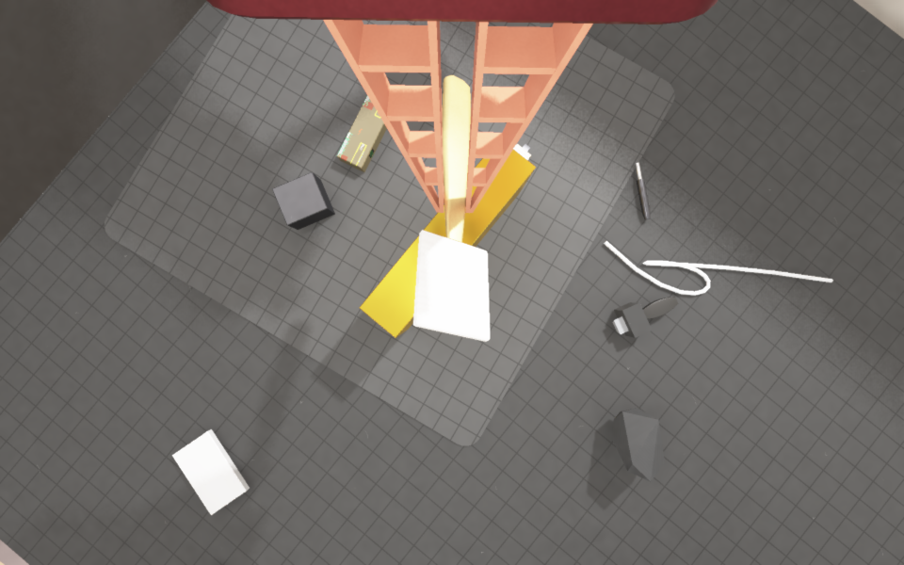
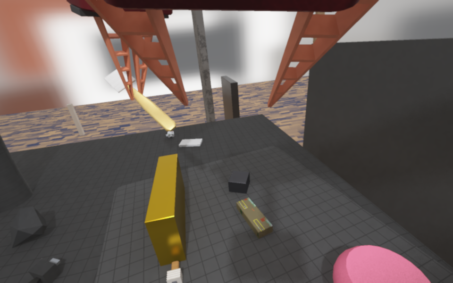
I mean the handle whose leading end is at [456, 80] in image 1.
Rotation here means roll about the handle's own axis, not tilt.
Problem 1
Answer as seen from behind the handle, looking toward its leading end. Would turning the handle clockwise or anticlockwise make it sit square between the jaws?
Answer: anticlockwise

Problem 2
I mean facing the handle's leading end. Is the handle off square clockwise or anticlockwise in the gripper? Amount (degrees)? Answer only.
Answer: 29° anticlockwise

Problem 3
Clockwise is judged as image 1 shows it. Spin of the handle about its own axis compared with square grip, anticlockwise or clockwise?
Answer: clockwise
